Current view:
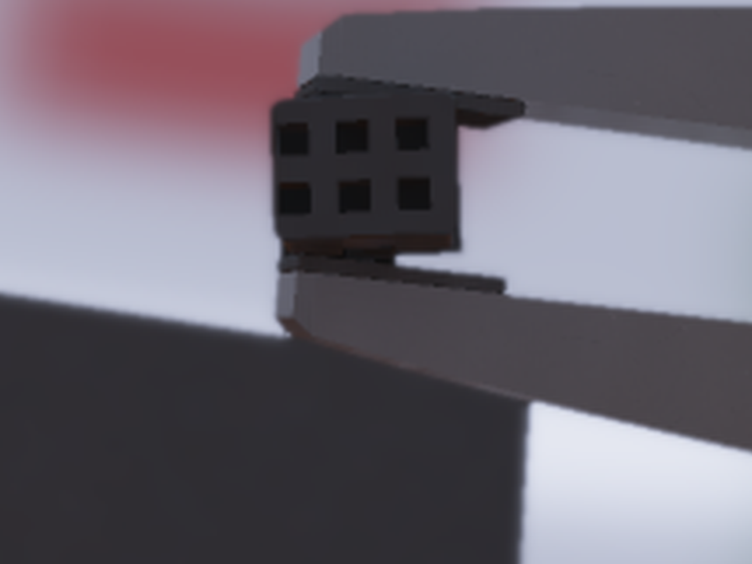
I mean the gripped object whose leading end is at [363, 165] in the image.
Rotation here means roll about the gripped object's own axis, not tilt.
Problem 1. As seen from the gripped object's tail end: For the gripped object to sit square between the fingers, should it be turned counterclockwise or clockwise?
counterclockwise

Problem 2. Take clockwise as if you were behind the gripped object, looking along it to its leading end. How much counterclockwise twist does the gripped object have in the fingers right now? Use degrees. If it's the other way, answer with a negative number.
-8

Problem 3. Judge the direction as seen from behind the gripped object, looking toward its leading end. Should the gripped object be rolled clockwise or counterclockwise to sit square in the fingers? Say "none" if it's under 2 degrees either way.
counterclockwise
